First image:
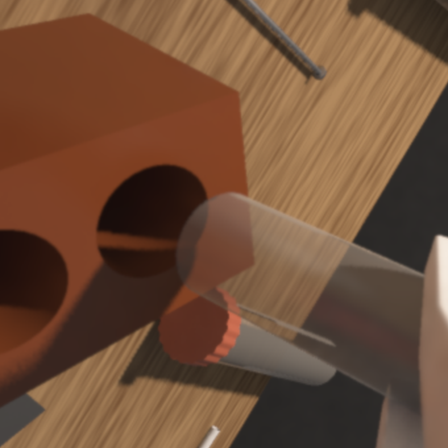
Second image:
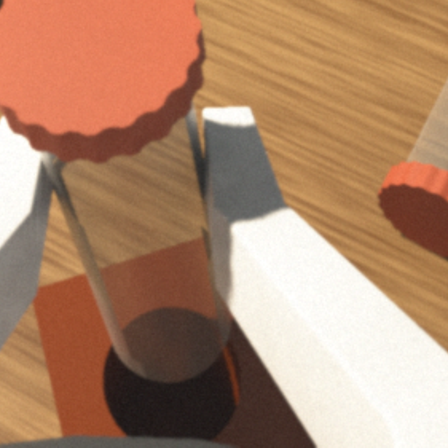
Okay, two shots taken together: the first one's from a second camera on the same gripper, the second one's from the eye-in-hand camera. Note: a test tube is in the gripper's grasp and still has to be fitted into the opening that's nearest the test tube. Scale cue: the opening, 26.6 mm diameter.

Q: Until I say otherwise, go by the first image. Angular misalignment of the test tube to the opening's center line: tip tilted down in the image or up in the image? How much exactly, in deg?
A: down, 5.7°

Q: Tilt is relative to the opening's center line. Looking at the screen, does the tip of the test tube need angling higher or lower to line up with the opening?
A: Higher

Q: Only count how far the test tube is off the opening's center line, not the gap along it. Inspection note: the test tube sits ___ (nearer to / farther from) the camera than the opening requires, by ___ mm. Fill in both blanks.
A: Farther from, 5 mm

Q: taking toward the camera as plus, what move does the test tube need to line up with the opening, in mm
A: +5 mm

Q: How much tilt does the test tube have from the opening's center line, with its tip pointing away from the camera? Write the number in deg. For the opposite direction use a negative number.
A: 2.5

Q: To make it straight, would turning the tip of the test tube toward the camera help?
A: Yes
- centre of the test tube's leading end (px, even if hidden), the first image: (218, 243)
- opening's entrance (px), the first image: (156, 222)
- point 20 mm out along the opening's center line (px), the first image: (219, 265)
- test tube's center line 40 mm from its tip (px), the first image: (365, 315)
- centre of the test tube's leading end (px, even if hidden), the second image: (170, 319)
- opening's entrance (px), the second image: (171, 377)
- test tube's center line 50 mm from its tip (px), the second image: (133, 188)
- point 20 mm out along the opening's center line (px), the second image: (170, 338)
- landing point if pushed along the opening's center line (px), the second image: (171, 343)
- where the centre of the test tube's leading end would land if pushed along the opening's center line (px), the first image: (181, 218)
